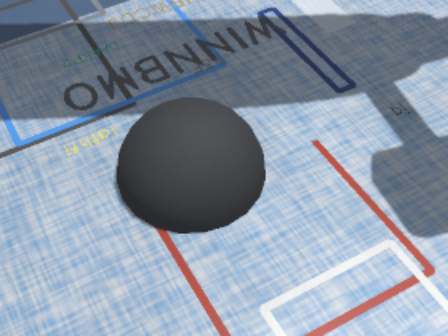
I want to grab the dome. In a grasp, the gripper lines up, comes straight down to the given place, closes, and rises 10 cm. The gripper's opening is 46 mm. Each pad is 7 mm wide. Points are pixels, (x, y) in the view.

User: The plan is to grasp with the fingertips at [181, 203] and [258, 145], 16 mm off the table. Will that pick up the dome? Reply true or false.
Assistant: false
